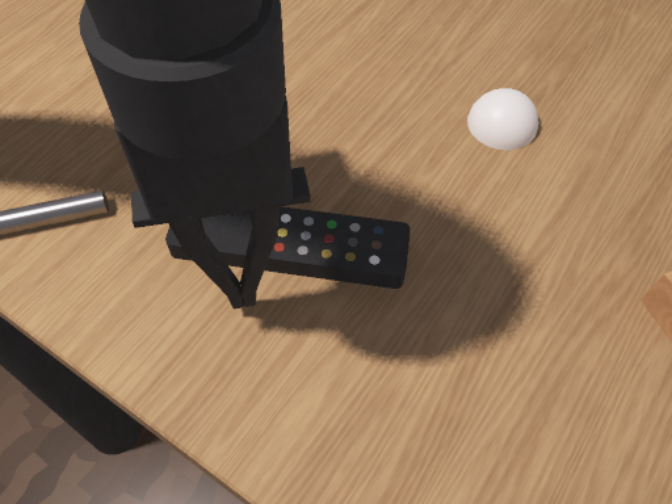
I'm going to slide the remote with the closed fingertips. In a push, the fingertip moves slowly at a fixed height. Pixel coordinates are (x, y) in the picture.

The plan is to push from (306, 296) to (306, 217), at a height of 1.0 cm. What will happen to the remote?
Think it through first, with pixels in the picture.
In the picture, it goes mostly up.
The center of mass is at (288, 240).
The push's line passes right of the center of mass.
Pushing up, right of the center of mass, turns it counterclockwise.
Answer: It slides, and turns counterclockwise by about 30° (seen from above).
